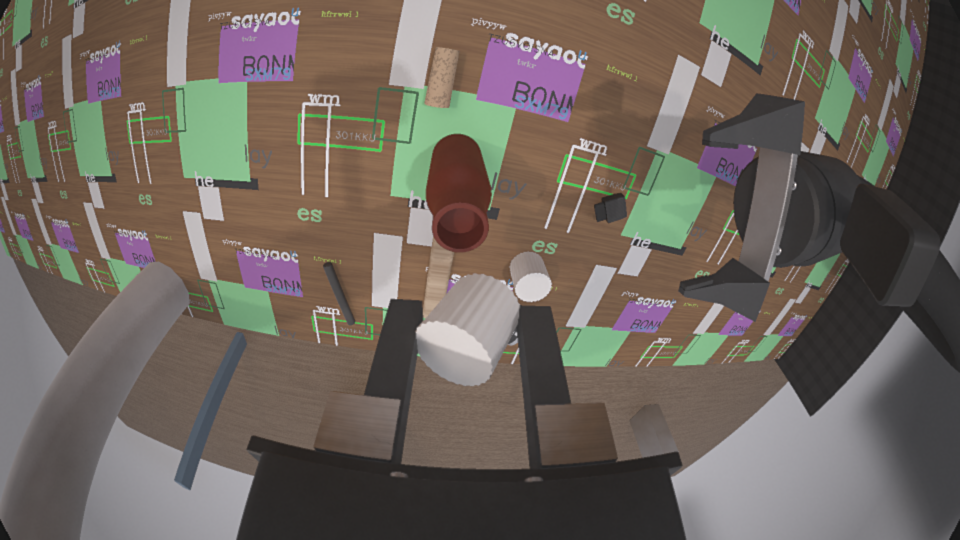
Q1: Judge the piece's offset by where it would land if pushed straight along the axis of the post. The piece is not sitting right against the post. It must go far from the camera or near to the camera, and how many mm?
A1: Near to the camera, by 21 mm.

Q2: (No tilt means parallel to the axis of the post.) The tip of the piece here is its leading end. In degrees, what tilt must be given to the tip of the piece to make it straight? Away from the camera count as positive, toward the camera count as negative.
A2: -6°

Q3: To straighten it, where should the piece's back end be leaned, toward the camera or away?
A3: It should be leaned away from the camera.

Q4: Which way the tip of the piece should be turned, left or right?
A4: It should be turned to the left.

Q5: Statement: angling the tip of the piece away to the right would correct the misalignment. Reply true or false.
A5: false

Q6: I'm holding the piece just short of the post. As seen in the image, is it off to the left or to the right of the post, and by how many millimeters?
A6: To the right, 8 mm

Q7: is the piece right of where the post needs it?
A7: yes

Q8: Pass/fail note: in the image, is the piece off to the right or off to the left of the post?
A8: Off to the right
